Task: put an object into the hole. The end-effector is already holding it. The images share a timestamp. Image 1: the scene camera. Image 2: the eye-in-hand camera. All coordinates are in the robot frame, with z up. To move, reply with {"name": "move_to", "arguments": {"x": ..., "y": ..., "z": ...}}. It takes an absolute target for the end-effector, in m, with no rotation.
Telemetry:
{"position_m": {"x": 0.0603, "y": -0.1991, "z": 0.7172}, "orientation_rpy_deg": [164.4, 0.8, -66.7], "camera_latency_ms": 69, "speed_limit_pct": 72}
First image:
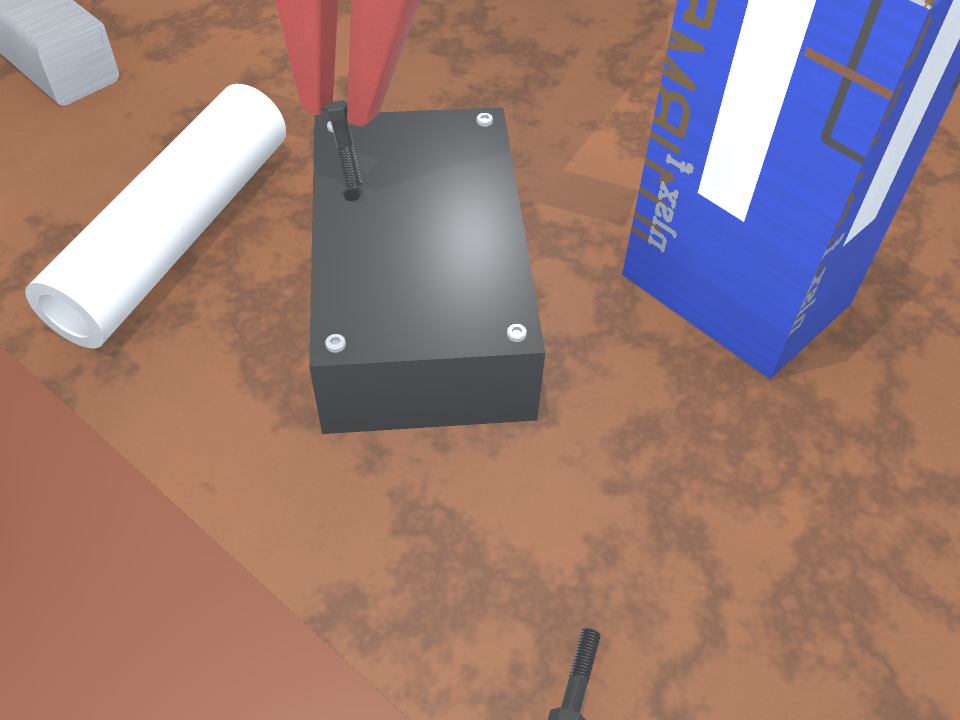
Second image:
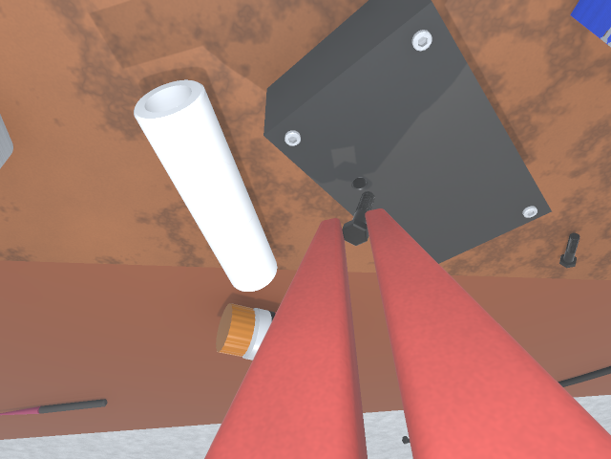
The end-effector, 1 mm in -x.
{"name": "move_to", "arguments": {"x": 0.0593, "y": -0.1991, "z": 0.7172}}

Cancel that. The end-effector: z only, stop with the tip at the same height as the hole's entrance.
{"name": "move_to", "arguments": {"x": 0.0603, "y": -0.1991, "z": 0.7126}}
